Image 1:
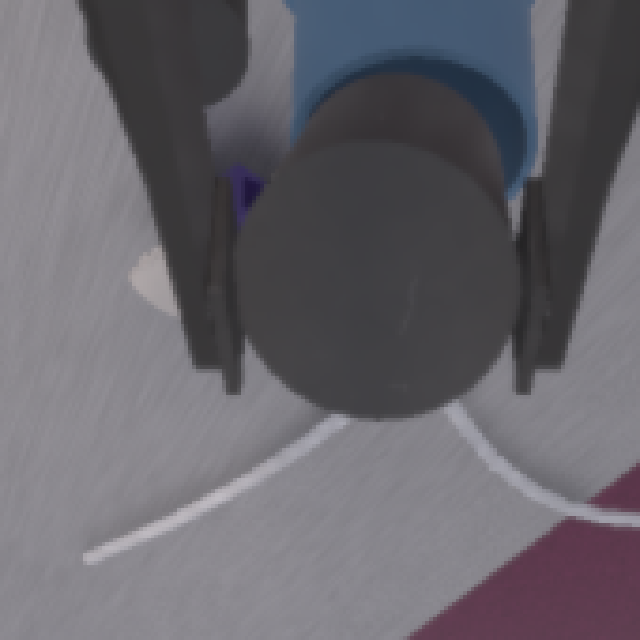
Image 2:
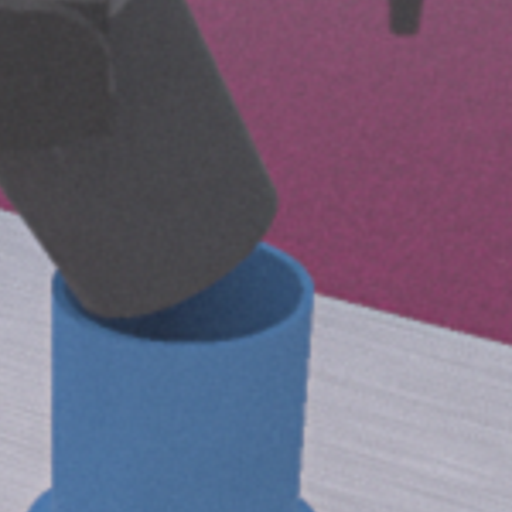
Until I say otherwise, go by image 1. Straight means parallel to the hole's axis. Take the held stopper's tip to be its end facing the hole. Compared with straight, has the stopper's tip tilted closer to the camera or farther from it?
Farther from the camera.
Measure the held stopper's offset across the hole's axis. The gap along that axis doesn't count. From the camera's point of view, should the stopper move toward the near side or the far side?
Toward the far side.
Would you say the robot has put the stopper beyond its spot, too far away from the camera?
No
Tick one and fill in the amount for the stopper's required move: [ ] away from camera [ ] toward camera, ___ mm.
Away from camera, 1.0 mm
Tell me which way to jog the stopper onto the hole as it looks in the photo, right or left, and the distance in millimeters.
Right, 2.4 millimeters
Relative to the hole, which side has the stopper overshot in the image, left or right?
Left
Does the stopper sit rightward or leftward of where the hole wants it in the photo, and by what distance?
Leftward, 2.4 mm
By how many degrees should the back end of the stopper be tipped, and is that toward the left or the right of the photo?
4°, toward the right.
